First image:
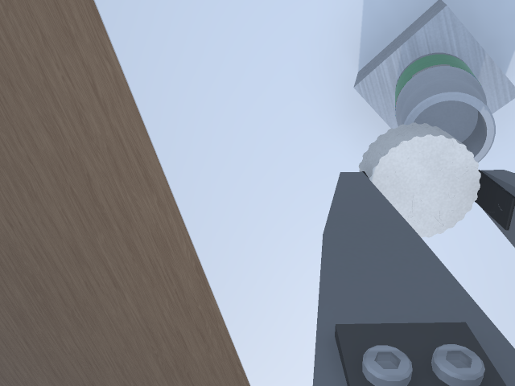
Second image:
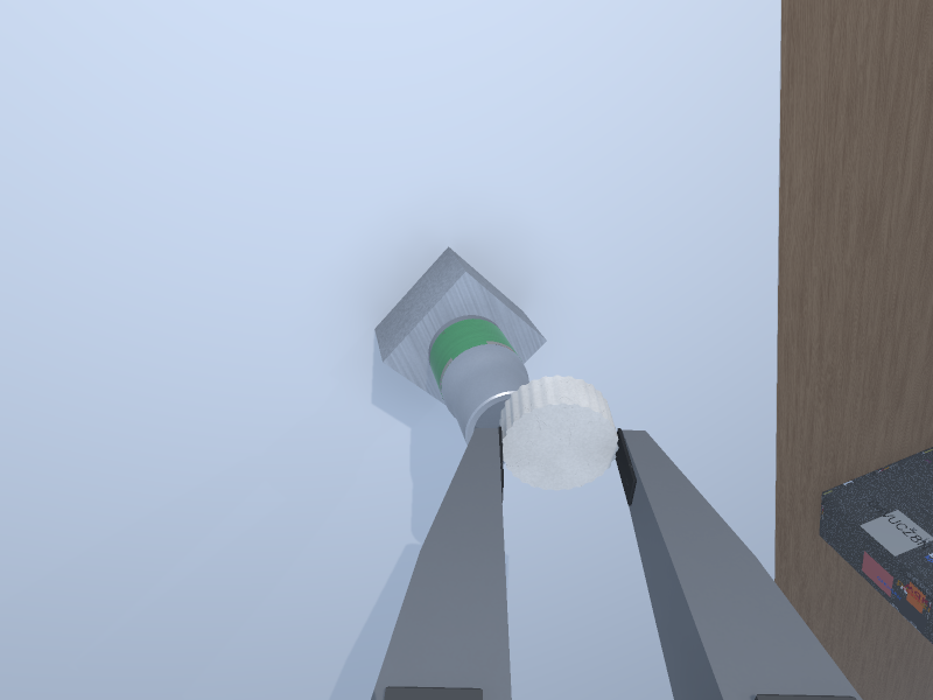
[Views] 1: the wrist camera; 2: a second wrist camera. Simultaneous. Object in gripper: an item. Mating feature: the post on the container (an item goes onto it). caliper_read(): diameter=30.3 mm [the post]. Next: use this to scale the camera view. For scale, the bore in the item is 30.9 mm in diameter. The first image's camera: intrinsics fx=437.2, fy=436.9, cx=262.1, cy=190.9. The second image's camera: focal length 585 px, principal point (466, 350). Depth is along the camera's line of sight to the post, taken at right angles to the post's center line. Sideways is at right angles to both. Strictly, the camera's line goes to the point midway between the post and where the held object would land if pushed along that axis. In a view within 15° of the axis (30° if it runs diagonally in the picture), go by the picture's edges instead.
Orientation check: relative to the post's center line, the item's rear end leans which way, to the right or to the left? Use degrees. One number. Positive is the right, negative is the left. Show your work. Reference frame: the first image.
Leading end at (409, 173)
10 mm back along its center line: (419, 184)
If it were straight, that would be at (410, 186)
The difference has a component of 9.0 px to the right
At about 3.3 px/mm, that's 9.0 / 3.3 = 2.7 mm
Its rear end leans asin(2.7 / 10) = 16° that way, so its leading end points to the left
=> +16
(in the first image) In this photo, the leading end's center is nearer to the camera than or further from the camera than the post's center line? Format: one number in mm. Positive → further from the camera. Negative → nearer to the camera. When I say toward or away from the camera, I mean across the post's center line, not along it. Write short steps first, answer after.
The first image: leading end at (409, 173), post at (447, 135)
The second image: leading end at (554, 419), post at (508, 429)
Let g be the gap along the axis, d the offset away from the first image's camera, and s the offset to the right in the first image
s ≈ -14.1 mm
In the first image it looks 8.6 mm out along the axis: 0.37 g + 0.92 d + 0.11 s = 8.6
In the second image it looks 4.2 mm out along the axis: 0.64 g - 0.76 d - 0.09 s = 4.2
Solving: g = 12.0 mm, d = 6.2 mm
=> +6.2
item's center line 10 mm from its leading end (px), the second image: (558, 440)
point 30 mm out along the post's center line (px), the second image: (538, 486)
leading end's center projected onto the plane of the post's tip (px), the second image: (541, 400)
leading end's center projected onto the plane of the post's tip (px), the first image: (408, 159)
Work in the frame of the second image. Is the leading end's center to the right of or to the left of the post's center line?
right
